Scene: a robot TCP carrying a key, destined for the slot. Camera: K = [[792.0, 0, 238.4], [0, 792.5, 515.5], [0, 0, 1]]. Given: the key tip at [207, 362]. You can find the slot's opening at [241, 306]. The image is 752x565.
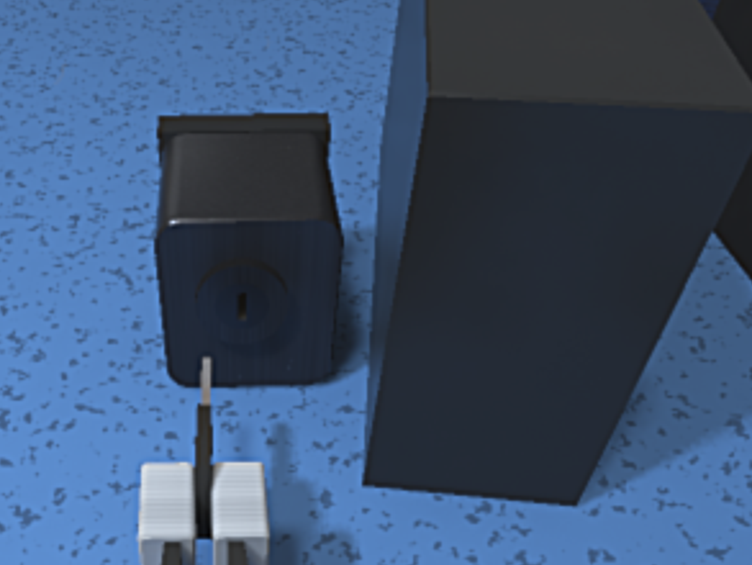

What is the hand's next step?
Shift the key 8 mm to the right and 2 mm further from the camera. Then slide it straight in.
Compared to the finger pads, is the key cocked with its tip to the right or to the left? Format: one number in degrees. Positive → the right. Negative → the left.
2
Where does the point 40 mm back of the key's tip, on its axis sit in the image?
[203, 503]
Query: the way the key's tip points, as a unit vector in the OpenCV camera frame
[-0.01, -0.79, 0.62]
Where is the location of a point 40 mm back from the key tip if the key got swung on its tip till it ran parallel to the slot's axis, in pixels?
[206, 499]
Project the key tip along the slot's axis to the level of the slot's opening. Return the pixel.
[207, 299]
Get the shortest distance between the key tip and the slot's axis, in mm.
9 mm
